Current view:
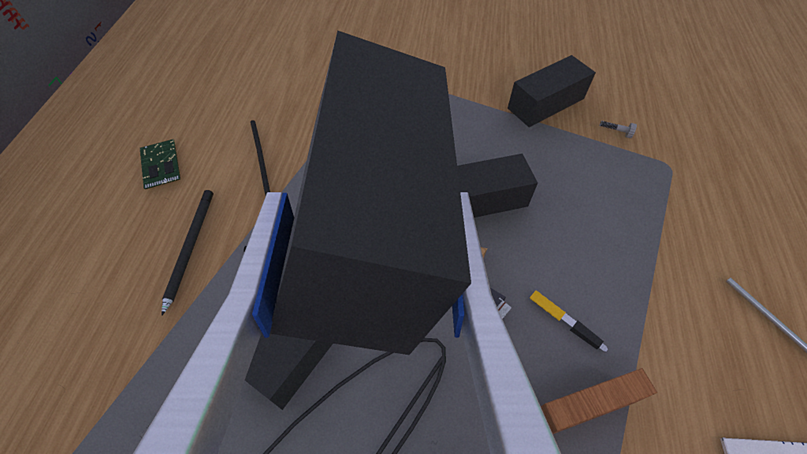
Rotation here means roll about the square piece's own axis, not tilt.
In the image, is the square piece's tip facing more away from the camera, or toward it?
away
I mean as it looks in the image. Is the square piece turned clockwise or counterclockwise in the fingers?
clockwise
